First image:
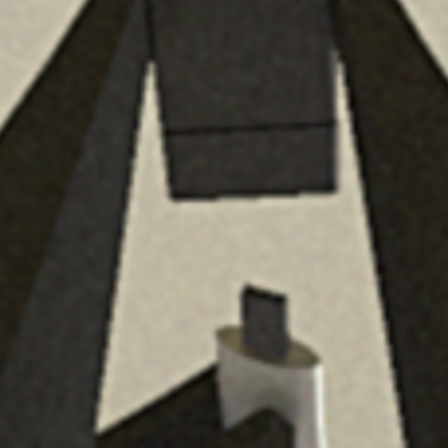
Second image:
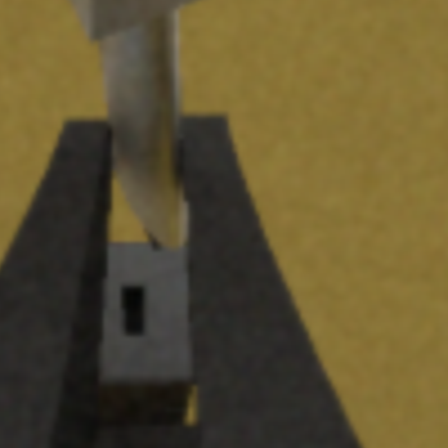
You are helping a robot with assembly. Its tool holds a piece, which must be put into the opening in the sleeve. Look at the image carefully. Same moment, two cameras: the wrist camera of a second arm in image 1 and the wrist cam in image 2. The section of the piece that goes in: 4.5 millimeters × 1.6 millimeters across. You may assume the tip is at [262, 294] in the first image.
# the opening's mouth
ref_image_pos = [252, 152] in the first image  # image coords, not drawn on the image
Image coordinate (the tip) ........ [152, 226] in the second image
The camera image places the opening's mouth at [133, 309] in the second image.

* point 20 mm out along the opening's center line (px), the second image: [139, 221]

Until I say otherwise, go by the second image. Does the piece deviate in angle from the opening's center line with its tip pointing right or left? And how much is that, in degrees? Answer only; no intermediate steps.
right, 4°

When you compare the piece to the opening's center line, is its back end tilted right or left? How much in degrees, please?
left, 4°

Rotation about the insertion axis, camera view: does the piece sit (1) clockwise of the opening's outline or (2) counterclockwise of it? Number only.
2

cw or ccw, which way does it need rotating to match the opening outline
cw

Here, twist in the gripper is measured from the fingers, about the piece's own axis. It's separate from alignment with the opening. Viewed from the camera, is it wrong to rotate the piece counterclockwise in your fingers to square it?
Yes

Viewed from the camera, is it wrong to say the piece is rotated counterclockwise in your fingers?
No
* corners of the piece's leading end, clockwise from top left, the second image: [133, 208], [149, 201], [171, 245], [155, 252]
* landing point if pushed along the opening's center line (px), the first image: [251, 143]
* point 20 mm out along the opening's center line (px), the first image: [264, 310]
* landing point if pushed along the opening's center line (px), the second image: [144, 310]
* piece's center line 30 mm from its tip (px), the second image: [135, 35]
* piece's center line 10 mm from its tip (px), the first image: [268, 369]
